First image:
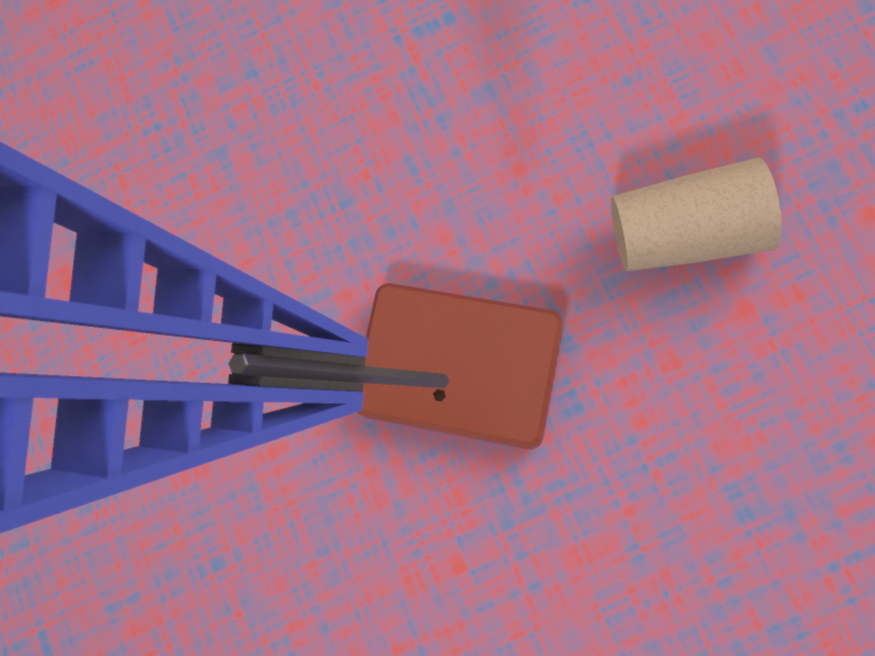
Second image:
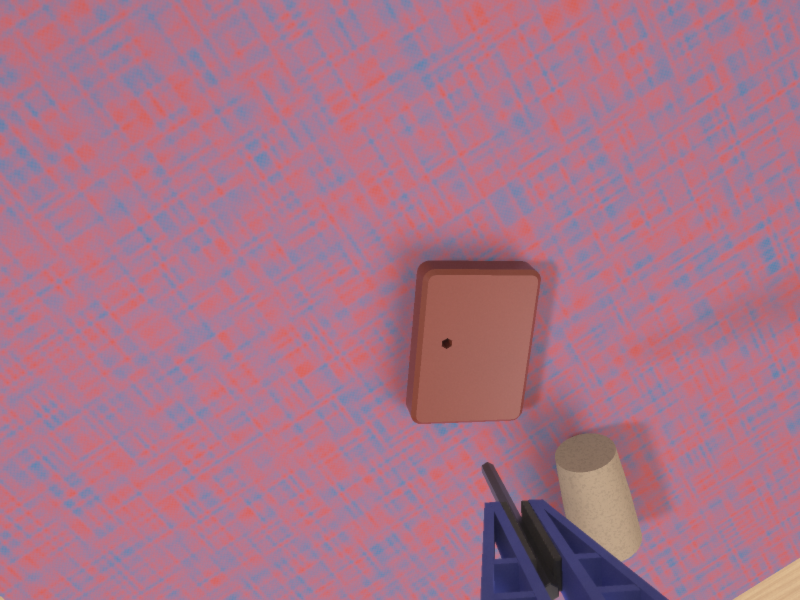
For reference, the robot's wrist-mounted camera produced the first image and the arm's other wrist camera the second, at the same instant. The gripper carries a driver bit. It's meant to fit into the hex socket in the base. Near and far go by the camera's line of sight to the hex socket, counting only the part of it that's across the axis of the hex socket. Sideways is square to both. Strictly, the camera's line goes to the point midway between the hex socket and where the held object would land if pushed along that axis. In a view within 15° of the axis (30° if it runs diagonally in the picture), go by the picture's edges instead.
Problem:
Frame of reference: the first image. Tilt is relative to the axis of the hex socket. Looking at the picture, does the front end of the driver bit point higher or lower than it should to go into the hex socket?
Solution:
higher
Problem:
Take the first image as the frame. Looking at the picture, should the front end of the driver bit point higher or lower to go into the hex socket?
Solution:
lower
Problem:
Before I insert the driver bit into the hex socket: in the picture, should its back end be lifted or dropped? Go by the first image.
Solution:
Lifted
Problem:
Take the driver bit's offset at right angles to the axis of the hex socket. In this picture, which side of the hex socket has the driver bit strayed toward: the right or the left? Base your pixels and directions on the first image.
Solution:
It has strayed toward the right.
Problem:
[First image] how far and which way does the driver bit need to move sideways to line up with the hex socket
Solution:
7.8 mm left
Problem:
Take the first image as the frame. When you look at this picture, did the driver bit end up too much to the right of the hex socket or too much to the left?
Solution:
right
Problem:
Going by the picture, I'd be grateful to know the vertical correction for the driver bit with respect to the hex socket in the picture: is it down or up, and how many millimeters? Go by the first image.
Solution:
Up, 4.1 mm
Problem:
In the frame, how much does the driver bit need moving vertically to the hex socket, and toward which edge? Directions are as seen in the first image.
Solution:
4.1 mm, toward the top edge
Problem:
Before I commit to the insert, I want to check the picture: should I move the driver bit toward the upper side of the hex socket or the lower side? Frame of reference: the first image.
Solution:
Move it toward the upper side in the picture.
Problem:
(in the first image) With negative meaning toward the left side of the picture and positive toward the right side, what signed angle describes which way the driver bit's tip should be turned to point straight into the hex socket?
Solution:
-17°
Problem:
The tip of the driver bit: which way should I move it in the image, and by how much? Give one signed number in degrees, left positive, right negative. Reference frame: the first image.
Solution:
17°
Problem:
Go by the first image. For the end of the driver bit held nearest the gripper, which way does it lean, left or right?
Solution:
left
